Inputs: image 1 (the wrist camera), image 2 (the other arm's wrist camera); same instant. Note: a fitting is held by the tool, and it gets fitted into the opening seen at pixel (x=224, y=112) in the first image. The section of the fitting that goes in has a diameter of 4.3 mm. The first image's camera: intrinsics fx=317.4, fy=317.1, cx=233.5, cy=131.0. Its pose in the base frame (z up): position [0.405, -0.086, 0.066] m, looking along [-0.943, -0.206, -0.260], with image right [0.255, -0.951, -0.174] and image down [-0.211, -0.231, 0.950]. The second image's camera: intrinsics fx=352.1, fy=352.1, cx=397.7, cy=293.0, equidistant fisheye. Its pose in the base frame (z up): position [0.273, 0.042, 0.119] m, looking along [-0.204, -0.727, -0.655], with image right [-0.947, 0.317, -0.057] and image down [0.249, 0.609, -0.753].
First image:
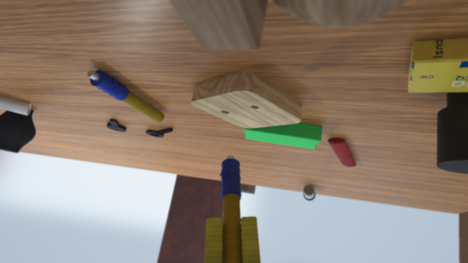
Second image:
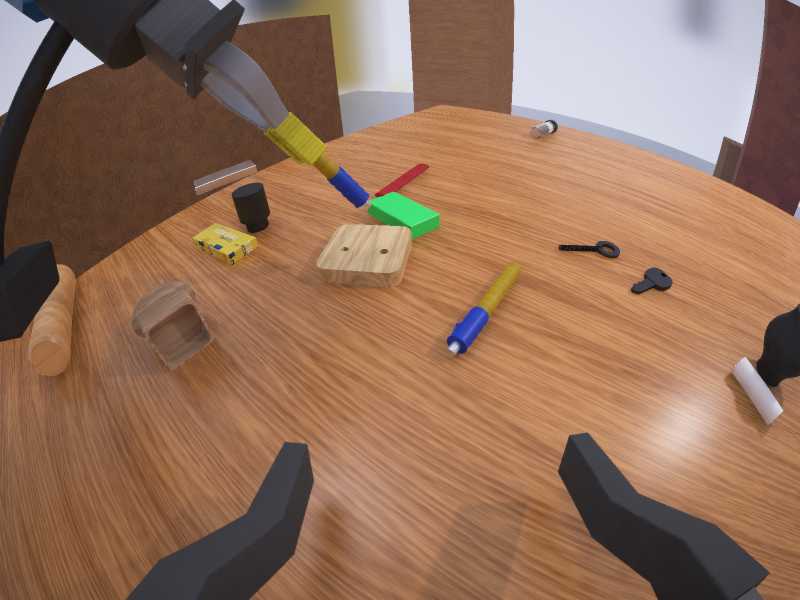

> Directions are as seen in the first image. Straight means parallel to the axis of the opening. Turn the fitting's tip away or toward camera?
toward
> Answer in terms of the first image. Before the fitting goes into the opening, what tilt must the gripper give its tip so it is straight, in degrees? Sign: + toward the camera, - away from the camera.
+34.0°
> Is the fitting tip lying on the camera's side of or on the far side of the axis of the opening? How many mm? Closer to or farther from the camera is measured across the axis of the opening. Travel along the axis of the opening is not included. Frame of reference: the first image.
3.0 mm to the camera's side
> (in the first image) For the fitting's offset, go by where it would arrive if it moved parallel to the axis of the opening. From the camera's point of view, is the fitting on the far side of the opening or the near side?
The near side
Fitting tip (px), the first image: (230,157)
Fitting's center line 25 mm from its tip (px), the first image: (231,195)
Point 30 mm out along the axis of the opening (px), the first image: (215,163)
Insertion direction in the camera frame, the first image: [0.17, -0.95, 0.26]
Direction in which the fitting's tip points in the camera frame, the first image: [-0.02, -0.67, 0.75]
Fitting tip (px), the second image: (368,206)
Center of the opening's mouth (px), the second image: (384,251)
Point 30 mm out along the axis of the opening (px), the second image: (379,203)
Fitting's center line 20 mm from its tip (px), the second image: (343,182)
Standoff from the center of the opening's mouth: 25.7 mm
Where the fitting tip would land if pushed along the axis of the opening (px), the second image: (373,246)
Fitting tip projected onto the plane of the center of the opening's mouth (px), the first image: (238,113)
